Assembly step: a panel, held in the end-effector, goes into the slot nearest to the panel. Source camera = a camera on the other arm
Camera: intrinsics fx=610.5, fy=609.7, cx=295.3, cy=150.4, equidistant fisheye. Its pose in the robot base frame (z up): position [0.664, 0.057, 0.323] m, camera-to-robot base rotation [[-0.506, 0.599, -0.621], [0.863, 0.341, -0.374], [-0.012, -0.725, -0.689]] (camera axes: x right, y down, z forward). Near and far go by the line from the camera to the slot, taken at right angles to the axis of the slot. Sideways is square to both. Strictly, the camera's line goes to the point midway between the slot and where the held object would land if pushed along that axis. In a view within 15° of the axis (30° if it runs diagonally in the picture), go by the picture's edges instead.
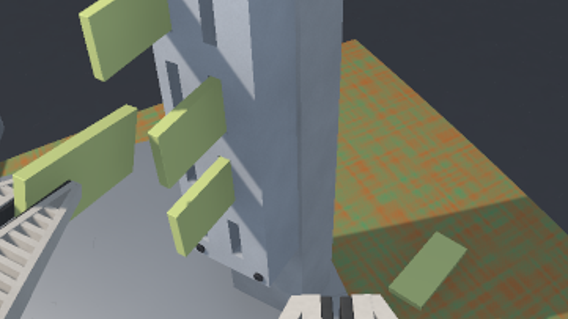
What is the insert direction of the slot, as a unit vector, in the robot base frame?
[-1.00, 0.00, 0.00]

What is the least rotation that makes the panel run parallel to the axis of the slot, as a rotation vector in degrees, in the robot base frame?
[0, 19, -11]

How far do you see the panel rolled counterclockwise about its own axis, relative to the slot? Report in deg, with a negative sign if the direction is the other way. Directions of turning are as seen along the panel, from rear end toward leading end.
-4

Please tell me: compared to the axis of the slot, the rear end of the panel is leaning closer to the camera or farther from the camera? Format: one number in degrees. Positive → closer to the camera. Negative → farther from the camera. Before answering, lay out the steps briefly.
If it were straight, the panel would be seen about 62° from end-on
It's seen about 41° from end-on
Its rear end leans 62 - 41 = 21° closer to the camera, so its leading end points farther from the camera
=> 21

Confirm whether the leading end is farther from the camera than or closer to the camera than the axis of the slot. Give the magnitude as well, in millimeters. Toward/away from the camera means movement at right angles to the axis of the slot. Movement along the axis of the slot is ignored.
9.0 mm closer

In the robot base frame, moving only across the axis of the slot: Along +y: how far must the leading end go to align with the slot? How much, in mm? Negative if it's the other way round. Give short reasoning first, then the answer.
Move down in the image ≈ -2.2 mm, along [0.00, 0.73, -0.68]
Move farther from the camera ≈ 9.0 mm, along [0.00, -0.68, -0.73]
y: -2.2 × 0.73 + 9.0 × -0.68 = -7.7 mm
=> -7.7

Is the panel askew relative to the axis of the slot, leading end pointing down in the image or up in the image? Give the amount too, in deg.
5° down

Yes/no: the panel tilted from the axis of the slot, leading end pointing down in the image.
yes

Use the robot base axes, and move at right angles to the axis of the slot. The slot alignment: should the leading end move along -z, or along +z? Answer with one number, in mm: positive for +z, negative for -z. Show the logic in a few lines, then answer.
Move down in the image ≈ -2.2 mm, along [0.00, 0.73, -0.68]
Move farther from the camera ≈ 9.0 mm, along [0.00, -0.68, -0.73]
z: -2.2 × -0.68 + 9.0 × -0.73 = -5.1 mm
=> -5.1

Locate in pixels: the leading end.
(129, 138)

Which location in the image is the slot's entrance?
(175, 89)

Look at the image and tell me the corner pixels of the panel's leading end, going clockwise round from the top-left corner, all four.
(126, 104), (138, 108), (133, 171), (122, 167)

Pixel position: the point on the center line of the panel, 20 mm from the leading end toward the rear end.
(96, 161)

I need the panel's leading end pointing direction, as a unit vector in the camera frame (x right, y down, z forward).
[0.32, -0.38, 0.87]

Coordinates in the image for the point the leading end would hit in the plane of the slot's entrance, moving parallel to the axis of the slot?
(189, 85)

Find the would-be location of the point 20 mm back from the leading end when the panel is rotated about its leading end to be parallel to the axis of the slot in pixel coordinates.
(90, 174)

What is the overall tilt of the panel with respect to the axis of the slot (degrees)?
22
